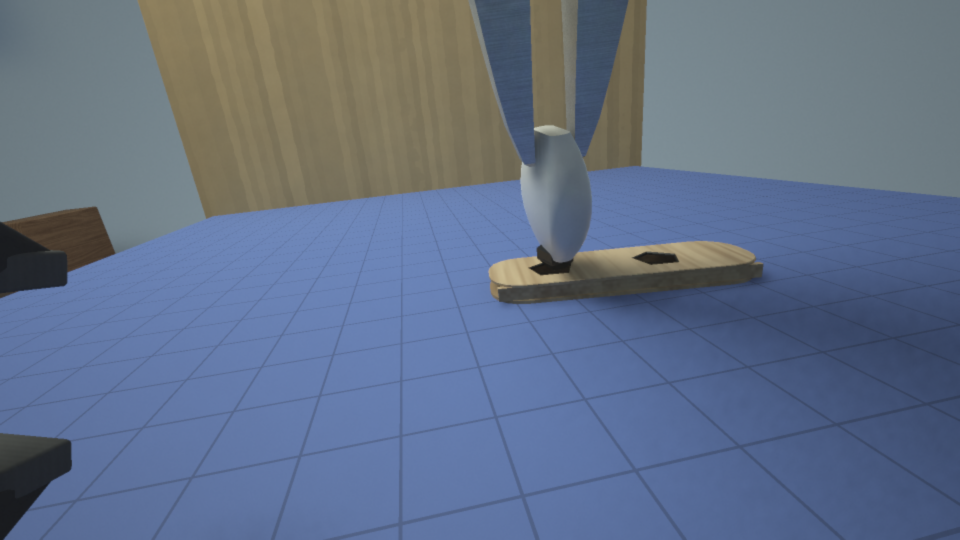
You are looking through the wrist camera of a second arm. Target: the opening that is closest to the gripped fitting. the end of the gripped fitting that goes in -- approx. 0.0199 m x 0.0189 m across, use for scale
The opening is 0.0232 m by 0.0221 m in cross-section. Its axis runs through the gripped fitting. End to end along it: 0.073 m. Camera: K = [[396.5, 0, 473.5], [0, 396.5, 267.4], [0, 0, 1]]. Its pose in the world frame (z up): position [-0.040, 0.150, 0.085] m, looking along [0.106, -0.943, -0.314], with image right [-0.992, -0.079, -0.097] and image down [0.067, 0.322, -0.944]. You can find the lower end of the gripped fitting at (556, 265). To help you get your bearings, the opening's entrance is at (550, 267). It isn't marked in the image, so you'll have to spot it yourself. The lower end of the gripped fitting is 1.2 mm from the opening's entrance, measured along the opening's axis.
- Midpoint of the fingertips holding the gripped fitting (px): (551, 161)
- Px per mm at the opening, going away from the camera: 0.6
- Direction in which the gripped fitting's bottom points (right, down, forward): [0.14, 0.86, 0.49]
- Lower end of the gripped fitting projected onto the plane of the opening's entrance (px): (556, 267)
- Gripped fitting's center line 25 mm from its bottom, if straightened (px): (555, 221)
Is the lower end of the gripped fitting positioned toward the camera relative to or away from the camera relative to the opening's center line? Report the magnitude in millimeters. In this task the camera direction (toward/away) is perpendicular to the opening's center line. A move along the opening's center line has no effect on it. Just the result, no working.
Away, 0.6 mm
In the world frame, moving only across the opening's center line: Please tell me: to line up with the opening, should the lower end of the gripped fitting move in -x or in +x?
+x
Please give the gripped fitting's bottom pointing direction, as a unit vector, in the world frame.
[-0.03, -0.19, -0.98]
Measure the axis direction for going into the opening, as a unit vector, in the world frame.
[0.00, 0.00, -1.00]
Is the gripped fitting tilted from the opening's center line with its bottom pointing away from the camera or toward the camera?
Away
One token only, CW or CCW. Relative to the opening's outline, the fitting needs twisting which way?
CW
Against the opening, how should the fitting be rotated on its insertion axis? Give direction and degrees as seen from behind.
Clockwise 11°
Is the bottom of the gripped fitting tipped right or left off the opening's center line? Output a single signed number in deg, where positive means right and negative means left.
1
